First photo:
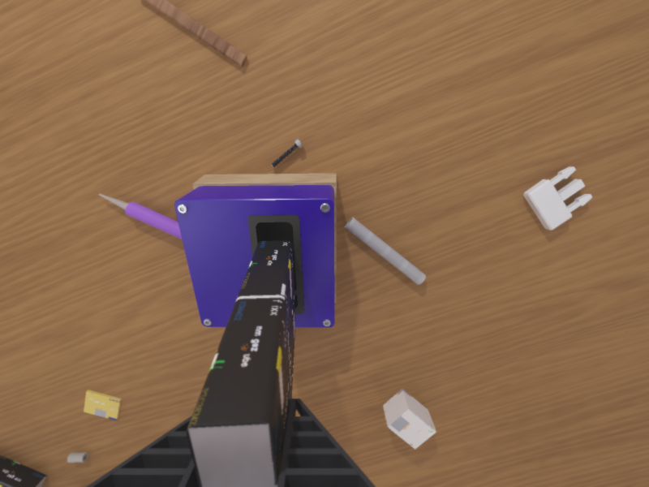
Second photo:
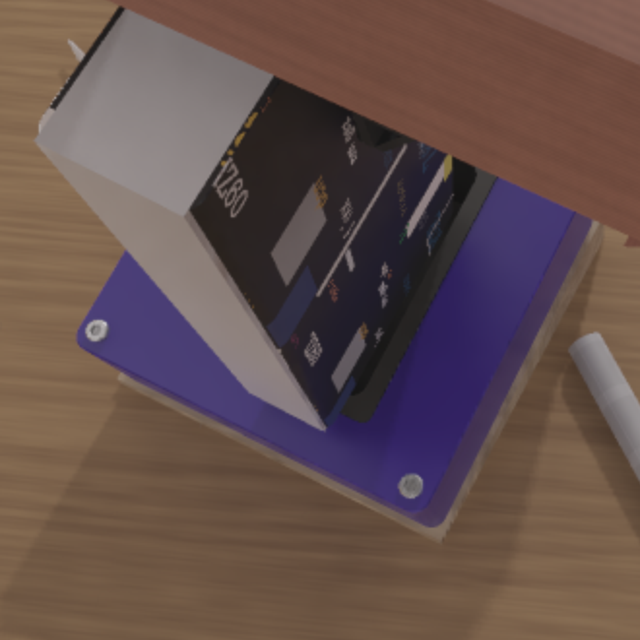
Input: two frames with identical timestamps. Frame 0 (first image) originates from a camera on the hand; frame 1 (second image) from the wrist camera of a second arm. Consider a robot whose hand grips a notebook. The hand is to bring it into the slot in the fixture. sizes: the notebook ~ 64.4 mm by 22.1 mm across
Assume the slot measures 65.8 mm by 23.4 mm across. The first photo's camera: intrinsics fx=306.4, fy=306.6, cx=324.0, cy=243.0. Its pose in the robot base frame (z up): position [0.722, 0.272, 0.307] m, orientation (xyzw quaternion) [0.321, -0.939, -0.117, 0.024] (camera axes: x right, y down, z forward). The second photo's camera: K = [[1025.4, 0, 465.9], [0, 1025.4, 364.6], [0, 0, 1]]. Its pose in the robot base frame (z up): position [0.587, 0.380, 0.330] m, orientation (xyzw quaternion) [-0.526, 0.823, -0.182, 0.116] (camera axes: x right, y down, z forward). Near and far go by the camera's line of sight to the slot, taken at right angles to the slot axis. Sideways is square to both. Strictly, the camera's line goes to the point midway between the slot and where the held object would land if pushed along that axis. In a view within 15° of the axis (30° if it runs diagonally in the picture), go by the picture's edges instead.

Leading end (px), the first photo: (277, 285)
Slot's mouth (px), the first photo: (277, 268)
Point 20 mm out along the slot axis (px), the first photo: (272, 284)
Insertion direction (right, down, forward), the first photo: [0.03, -0.42, 0.91]
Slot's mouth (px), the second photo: (379, 262)
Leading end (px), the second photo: (354, 295)
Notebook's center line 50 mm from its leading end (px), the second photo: (328, 210)
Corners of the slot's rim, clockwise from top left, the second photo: (399, 132), (482, 167), (358, 401), (273, 360)
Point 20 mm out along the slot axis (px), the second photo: (364, 231)
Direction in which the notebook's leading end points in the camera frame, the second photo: [-0.01, 0.26, 0.97]
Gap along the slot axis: 4 mm
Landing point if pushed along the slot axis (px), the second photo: (357, 299)
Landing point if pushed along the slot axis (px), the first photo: (278, 282)
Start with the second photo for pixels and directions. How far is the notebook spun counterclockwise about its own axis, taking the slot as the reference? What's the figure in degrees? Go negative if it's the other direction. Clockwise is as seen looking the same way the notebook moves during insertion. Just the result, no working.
-1
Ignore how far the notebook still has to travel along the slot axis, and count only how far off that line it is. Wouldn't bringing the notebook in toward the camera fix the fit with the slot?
No
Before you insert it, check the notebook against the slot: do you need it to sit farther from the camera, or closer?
Farther
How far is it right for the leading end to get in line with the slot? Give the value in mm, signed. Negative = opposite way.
9
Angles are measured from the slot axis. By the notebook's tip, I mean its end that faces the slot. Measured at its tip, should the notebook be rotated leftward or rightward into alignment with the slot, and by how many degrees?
Rightward, 5°
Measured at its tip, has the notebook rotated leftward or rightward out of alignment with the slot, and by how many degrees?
Leftward, 5°
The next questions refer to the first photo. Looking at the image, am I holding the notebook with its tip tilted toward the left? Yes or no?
Yes
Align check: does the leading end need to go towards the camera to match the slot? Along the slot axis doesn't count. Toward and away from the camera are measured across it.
Yes
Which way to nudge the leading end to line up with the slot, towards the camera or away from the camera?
Towards
